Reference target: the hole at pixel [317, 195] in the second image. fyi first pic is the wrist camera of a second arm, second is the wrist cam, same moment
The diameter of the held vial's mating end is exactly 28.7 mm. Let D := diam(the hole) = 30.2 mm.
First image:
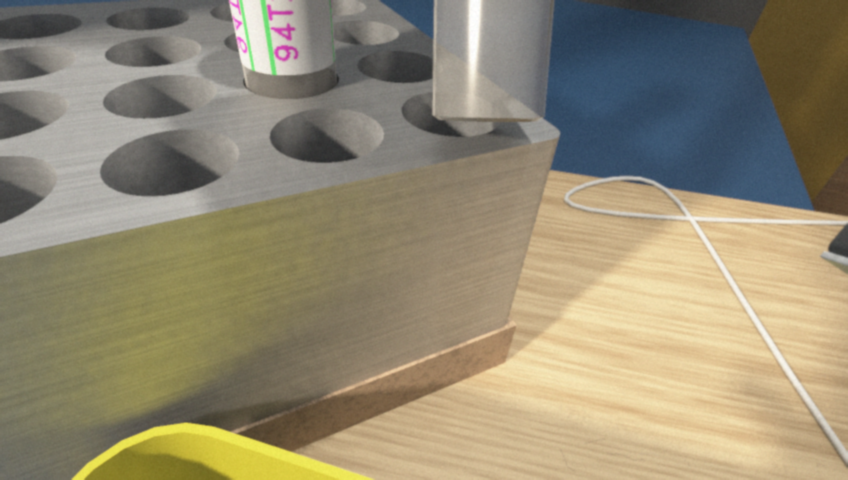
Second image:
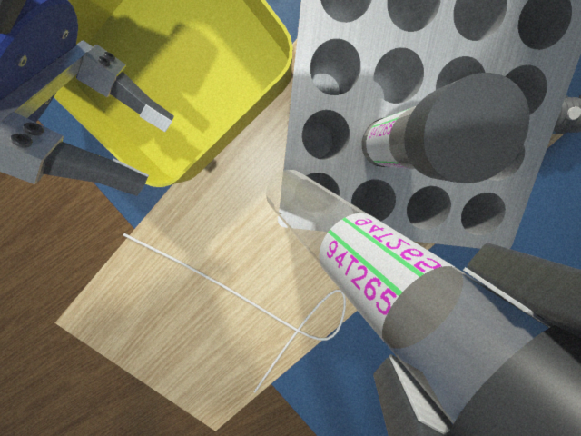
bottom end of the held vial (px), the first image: (487, 119)
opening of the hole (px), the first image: (451, 112)
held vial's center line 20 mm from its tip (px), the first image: (491, 36)
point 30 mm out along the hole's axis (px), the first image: (463, 3)
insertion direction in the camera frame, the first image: [-0.06, 0.75, 0.66]
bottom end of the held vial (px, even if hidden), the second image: (287, 191)
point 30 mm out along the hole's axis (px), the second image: (323, 203)
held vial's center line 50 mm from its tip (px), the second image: (326, 225)
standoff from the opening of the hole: 7.4 mm
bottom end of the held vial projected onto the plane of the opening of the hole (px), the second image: (287, 190)
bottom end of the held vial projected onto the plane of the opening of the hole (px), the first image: (483, 144)
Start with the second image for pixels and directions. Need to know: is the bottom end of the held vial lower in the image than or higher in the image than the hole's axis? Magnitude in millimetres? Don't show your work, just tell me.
higher, 3.6 mm
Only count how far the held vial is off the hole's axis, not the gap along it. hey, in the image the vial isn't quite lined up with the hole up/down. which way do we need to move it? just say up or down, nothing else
down
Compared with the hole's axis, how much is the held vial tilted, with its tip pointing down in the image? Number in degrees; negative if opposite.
-11
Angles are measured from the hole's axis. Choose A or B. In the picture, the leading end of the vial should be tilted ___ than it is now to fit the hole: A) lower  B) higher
A
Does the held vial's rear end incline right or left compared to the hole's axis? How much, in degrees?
right, 21°
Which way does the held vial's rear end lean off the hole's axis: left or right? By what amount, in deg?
right, 21°
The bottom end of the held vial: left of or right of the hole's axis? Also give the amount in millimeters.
left, 20.0 mm
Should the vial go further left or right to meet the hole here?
right
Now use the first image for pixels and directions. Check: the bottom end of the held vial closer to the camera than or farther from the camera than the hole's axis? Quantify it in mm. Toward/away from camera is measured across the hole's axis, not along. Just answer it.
closer, 17.6 mm
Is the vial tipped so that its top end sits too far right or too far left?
left
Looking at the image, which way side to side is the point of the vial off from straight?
Right
